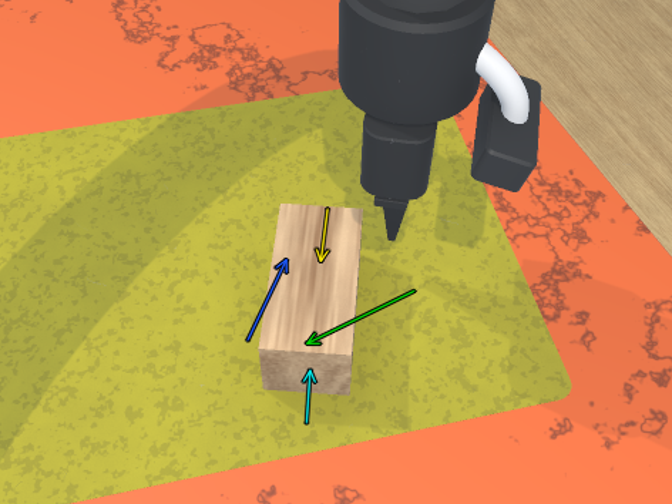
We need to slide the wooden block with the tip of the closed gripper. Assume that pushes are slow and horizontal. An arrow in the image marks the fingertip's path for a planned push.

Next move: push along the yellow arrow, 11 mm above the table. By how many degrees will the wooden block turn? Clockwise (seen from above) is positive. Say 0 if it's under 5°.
0
